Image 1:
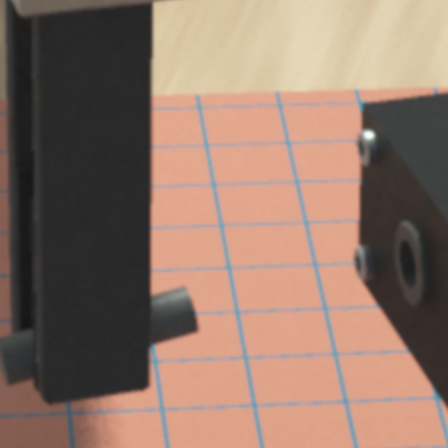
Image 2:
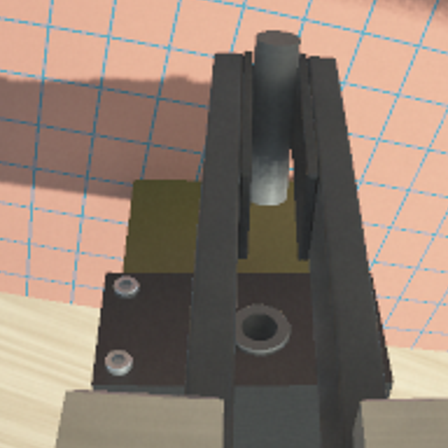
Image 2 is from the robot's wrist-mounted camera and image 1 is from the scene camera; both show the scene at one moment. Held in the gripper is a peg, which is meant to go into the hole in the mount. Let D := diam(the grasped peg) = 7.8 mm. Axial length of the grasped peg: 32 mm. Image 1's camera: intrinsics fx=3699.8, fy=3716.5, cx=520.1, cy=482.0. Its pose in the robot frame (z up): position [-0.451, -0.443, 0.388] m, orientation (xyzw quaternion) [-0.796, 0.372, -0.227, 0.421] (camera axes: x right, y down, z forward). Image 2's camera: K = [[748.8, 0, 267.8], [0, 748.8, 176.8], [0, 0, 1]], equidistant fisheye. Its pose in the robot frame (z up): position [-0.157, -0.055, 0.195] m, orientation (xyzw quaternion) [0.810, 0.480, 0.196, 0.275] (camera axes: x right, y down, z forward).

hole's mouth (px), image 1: (407, 264)
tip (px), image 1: (191, 309)
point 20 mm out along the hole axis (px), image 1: (291, 281)
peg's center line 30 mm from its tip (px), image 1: (10, 360)
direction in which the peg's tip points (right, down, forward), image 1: [0.94, -0.28, 0.22]
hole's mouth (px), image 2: (259, 327)
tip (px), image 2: (266, 194)
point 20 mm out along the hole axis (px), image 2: (263, 264)
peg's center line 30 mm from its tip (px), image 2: (277, 46)
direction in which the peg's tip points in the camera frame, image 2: [-0.06, 0.87, 0.50]
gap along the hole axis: 36.9 mm
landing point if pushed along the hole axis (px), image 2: (258, 319)
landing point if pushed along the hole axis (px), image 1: (407, 277)
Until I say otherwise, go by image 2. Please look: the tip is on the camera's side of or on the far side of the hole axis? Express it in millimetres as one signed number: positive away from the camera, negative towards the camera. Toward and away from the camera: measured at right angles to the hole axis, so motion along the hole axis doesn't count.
2.2
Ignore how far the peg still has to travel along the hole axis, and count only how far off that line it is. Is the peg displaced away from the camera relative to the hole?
Yes
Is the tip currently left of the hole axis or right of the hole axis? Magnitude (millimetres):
left, 0.4 mm
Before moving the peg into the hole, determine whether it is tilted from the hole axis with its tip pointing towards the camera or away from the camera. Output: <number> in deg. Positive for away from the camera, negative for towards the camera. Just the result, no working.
-9.4
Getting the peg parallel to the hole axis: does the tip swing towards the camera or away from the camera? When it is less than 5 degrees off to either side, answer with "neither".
away
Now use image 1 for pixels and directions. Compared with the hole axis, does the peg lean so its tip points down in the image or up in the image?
up
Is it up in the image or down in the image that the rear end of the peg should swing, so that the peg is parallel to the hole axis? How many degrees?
up, 7.3 degrees
